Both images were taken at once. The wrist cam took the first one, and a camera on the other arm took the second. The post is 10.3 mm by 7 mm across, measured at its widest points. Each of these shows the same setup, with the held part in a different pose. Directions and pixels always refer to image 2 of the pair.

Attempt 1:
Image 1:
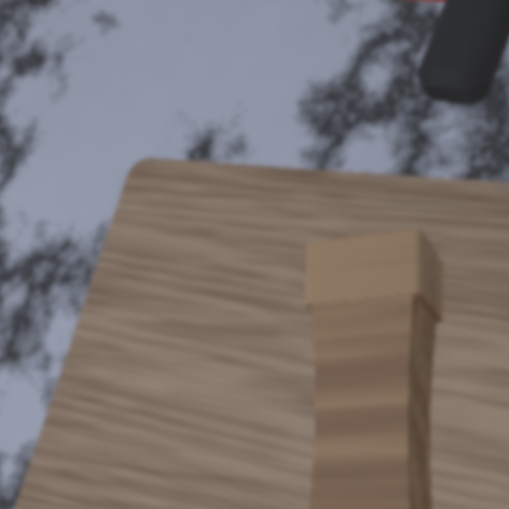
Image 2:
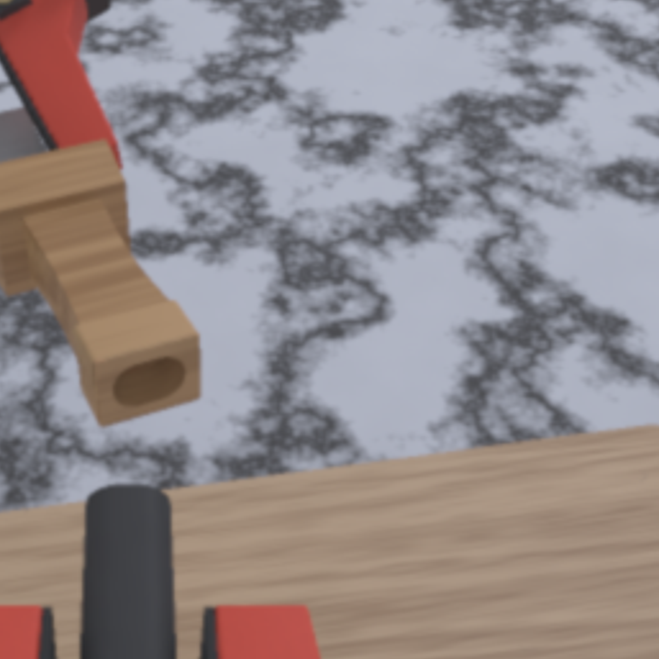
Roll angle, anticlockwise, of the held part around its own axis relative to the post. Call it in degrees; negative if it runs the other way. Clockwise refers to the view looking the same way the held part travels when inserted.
-3
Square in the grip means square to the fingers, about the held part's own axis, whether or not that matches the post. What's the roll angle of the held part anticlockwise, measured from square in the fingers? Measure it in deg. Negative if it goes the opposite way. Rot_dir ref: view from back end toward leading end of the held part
+18
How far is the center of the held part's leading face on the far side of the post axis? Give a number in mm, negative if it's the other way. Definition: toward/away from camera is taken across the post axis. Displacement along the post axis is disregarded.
+2.8
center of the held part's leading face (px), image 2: (149, 382)
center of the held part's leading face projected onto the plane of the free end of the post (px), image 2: (152, 507)

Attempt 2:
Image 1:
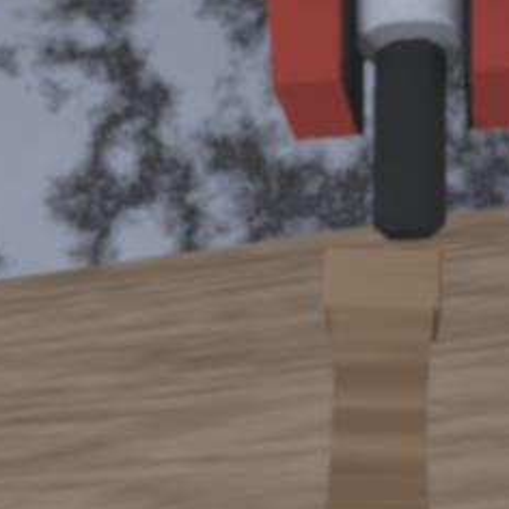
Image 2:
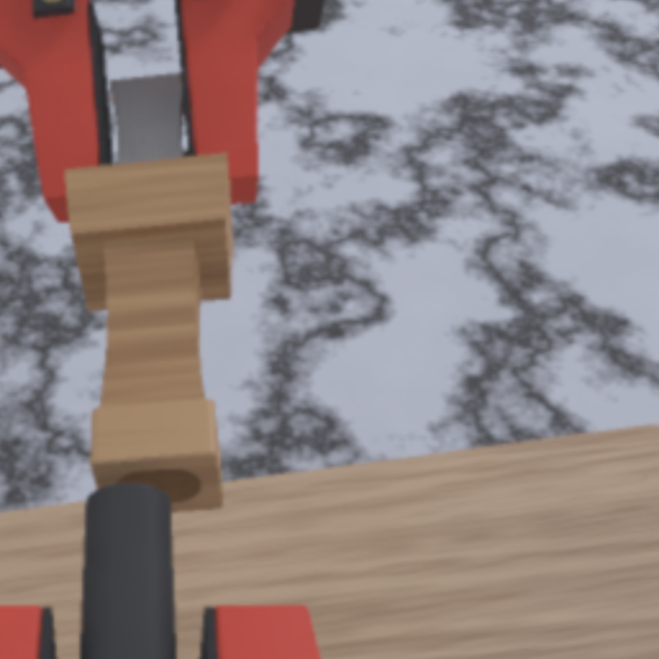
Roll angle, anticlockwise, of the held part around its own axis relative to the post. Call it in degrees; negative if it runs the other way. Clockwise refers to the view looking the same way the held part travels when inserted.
-7
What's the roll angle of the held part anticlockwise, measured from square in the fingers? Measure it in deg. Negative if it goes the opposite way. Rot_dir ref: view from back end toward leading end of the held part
0
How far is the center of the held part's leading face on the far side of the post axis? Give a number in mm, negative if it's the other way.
+3.1
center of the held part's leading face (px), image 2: (158, 487)
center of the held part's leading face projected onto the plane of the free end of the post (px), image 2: (159, 509)

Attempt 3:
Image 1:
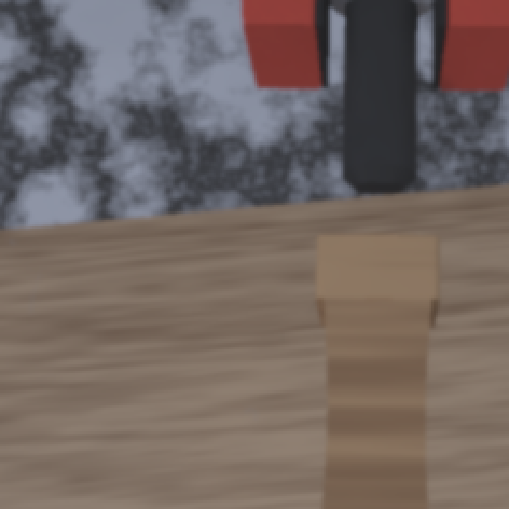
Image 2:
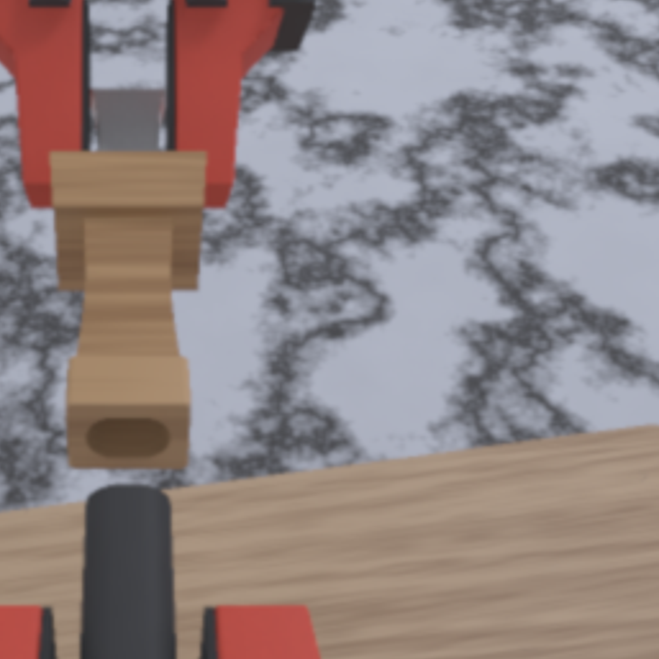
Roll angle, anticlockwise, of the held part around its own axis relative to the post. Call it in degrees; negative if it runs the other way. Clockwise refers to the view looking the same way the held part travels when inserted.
0
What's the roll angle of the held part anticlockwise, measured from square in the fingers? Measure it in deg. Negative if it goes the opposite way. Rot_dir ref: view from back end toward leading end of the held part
0
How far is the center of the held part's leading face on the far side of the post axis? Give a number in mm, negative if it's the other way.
0.0
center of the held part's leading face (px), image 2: (128, 438)
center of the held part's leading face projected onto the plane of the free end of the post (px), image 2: (128, 493)

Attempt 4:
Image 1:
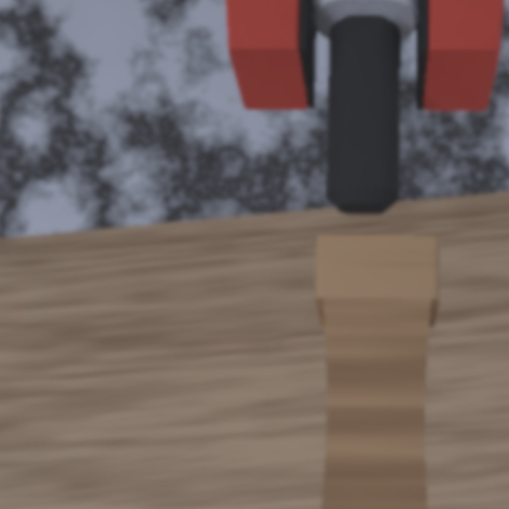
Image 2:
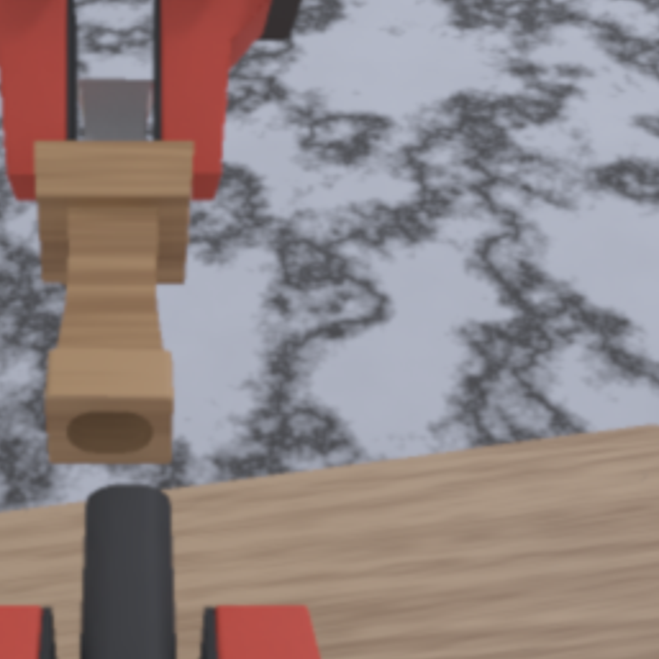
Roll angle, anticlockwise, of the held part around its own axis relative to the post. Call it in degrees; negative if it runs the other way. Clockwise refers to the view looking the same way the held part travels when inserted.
0
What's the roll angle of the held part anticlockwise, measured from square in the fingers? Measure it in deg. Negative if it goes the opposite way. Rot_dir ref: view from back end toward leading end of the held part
+1
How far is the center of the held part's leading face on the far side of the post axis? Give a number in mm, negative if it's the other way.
-2.8
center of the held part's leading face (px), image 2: (109, 432)
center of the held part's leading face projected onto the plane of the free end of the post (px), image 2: (108, 478)
